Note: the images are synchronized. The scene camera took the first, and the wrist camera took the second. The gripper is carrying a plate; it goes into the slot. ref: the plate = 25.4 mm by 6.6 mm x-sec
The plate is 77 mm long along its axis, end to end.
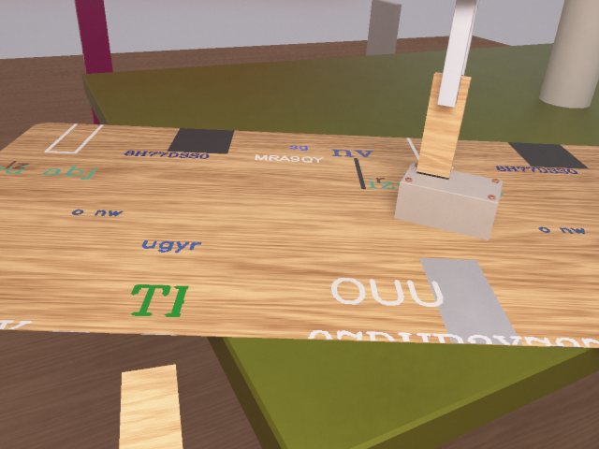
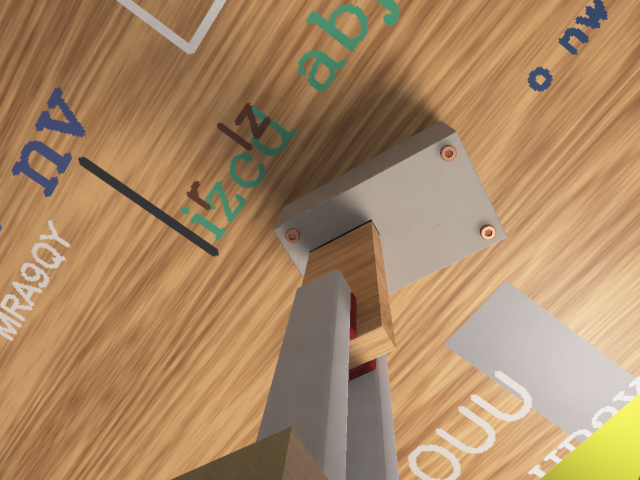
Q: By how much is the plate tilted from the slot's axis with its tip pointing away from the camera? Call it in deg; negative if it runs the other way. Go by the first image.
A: 0.0
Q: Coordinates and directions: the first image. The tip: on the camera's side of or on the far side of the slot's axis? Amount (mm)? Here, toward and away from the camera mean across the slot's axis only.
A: 0.1 mm to the camera's side
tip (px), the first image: [433, 173]
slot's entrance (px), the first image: [432, 174]
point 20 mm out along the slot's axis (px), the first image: [437, 151]
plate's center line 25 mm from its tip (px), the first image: [439, 143]
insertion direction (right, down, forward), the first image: [-0.05, 0.86, 0.50]
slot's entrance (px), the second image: [344, 243]
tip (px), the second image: [344, 244]
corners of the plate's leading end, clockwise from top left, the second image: [309, 253], [371, 221], [380, 236], [318, 267]
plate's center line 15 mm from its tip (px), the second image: [343, 259]
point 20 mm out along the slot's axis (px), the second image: [342, 263]
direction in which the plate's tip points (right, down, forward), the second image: [0.06, -0.31, 0.95]
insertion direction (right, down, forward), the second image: [0.06, -0.31, 0.95]
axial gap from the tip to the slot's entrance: 1.5 mm
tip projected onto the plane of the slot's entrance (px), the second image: [344, 243]
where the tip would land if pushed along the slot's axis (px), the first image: [433, 174]
